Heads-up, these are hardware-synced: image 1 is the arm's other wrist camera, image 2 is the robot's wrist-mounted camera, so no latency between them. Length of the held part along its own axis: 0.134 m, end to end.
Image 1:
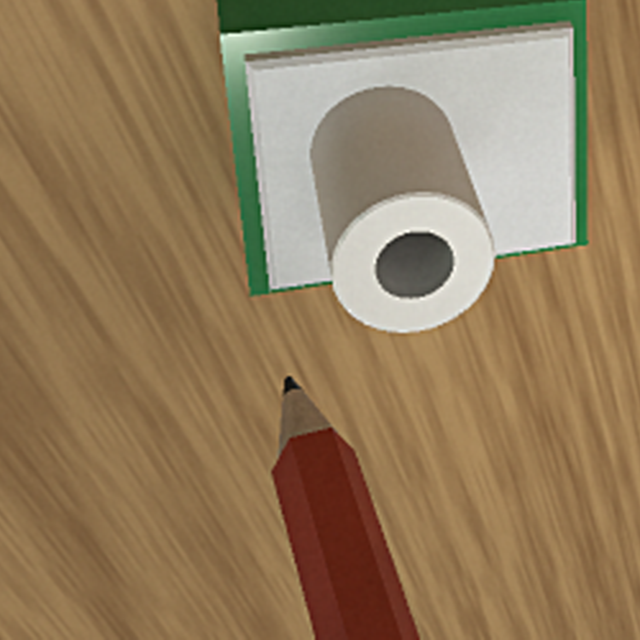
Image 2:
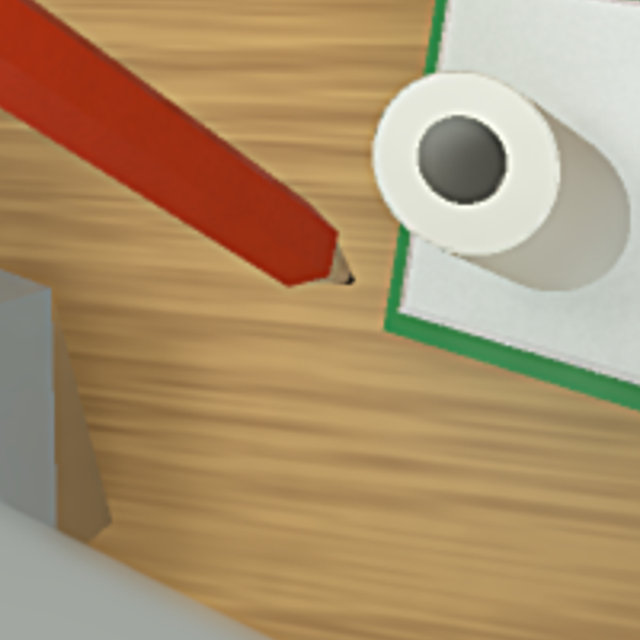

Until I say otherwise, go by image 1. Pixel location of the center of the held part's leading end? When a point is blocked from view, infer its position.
[288, 379]
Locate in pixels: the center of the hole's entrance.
[415, 265]
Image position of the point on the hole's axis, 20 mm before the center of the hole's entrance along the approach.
[441, 359]
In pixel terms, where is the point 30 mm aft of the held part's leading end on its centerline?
[347, 571]
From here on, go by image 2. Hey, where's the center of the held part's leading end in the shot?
[350, 279]
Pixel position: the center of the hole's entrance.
[461, 159]
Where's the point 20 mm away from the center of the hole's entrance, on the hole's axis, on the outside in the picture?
[398, 122]
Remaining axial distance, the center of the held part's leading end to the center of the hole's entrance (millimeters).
21.1 mm
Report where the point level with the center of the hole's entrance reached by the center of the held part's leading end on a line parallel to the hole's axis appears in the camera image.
[422, 306]
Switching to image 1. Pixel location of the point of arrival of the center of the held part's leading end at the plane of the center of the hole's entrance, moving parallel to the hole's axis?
[276, 274]
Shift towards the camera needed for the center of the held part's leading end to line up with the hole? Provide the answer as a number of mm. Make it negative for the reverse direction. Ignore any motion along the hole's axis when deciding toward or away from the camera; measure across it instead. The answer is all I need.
-3.2
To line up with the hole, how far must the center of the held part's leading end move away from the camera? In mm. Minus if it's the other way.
3.2
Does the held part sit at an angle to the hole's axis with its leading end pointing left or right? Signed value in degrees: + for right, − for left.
-6
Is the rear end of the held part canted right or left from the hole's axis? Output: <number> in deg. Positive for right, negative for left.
6
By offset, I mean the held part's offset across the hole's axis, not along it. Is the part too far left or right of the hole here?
left
